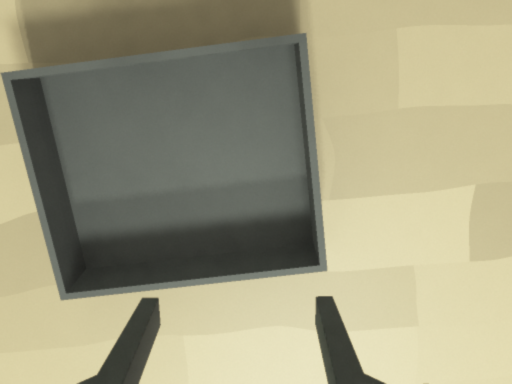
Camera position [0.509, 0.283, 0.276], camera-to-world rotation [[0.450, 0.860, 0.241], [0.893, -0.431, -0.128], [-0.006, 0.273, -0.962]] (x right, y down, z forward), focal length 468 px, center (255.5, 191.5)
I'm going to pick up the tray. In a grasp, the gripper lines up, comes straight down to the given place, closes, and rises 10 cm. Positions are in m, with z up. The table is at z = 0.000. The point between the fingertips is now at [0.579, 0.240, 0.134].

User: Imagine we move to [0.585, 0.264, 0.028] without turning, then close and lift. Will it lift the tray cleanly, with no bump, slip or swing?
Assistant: Yes.

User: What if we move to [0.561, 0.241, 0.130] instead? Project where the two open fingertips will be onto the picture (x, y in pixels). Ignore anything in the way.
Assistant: [140, 261] and [296, 260]

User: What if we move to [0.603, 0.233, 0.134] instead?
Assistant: [178, 372] and [328, 371]
